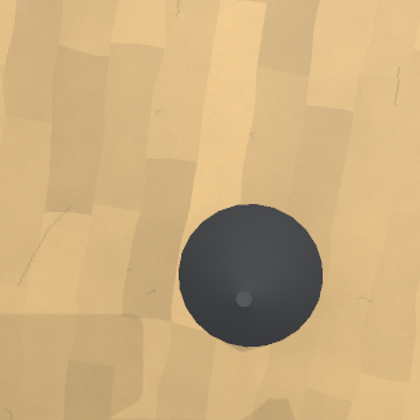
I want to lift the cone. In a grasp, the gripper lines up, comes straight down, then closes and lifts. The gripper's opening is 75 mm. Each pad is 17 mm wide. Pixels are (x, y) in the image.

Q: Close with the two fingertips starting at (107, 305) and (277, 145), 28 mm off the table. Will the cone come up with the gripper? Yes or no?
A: No
